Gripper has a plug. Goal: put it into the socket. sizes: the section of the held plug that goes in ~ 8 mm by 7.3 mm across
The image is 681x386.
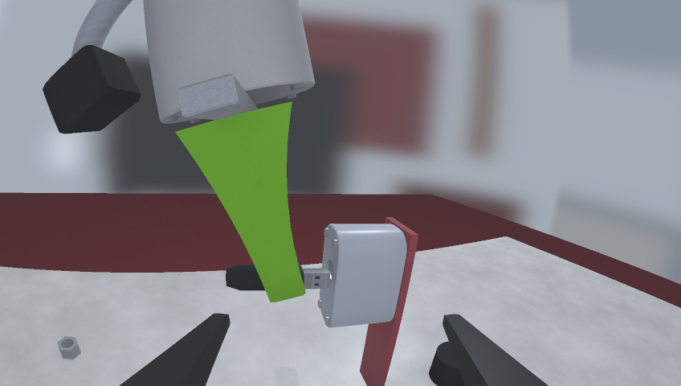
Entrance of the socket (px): [330, 269]
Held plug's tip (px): [327, 276]
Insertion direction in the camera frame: [0.96, 0.04, 0.29]
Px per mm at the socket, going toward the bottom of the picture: 2.1
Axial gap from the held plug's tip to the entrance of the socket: 3 mm
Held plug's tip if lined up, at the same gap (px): [324, 269]
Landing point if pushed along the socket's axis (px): [334, 276]

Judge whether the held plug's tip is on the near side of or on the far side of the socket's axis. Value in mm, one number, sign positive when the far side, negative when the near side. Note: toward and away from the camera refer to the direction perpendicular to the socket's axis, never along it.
-7

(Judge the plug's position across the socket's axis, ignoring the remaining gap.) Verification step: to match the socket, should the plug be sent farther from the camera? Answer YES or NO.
YES
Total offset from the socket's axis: 8 mm
